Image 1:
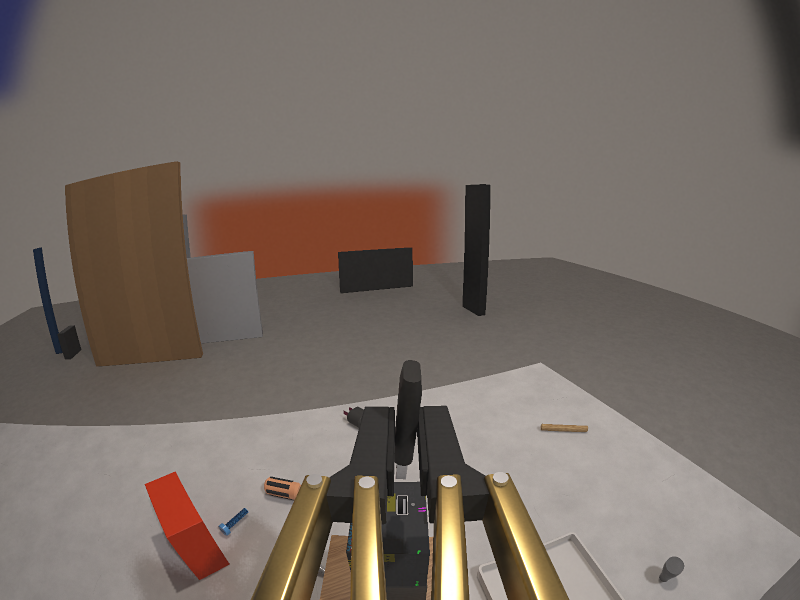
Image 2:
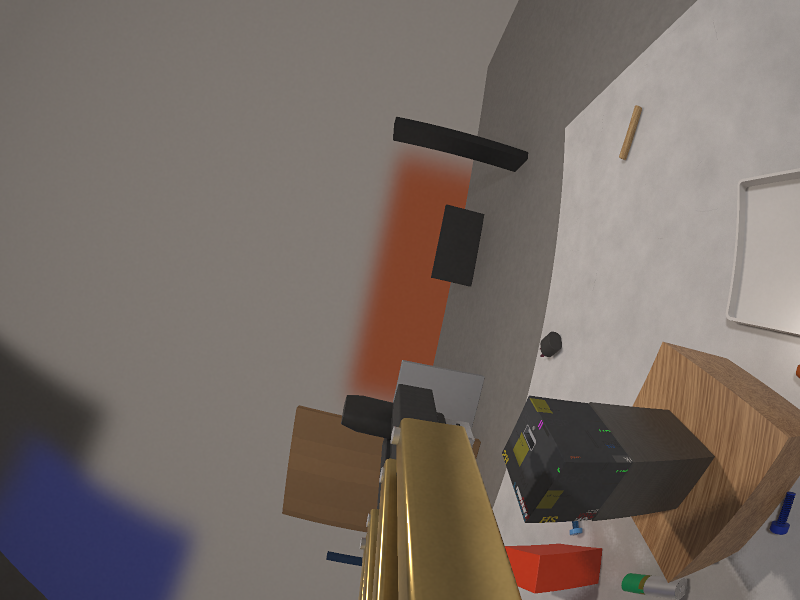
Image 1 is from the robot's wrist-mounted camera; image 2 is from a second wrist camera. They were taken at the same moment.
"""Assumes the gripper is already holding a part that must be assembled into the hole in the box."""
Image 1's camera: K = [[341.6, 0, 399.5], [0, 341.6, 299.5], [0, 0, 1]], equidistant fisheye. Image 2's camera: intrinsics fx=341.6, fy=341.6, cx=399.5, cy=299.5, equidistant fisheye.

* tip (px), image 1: (400, 469)
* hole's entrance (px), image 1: (402, 505)
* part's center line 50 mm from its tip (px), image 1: (411, 376)
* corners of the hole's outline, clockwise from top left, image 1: (397, 496), (407, 496), (407, 514), (397, 514)
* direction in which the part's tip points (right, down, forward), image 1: [-0.08, 0.94, 0.34]
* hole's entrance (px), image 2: (529, 437)
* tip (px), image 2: (469, 435)
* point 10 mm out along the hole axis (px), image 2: (509, 435)
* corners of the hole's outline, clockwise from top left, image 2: (527, 424), (536, 442), (531, 450), (523, 433)
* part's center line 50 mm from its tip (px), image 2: (349, 410)
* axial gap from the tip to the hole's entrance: 28.8 mm
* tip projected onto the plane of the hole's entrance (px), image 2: (530, 441)
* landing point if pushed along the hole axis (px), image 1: (401, 508)
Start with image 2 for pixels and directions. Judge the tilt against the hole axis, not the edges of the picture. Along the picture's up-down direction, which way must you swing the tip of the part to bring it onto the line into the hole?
Upward
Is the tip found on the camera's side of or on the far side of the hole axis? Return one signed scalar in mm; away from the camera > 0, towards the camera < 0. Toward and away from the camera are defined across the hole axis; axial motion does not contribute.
-1.7
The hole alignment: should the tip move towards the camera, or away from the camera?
away
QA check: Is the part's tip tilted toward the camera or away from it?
The tip is tilted 6° away from the camera.
